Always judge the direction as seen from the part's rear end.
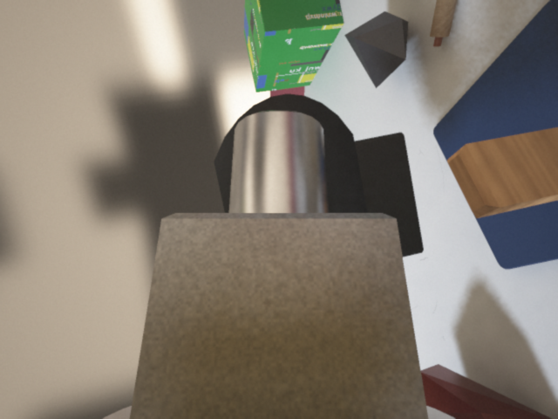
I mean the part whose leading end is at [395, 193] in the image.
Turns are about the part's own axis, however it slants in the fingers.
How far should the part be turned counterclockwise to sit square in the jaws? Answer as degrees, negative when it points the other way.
+25
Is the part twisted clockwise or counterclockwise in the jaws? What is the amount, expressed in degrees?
Clockwise, 25 deg
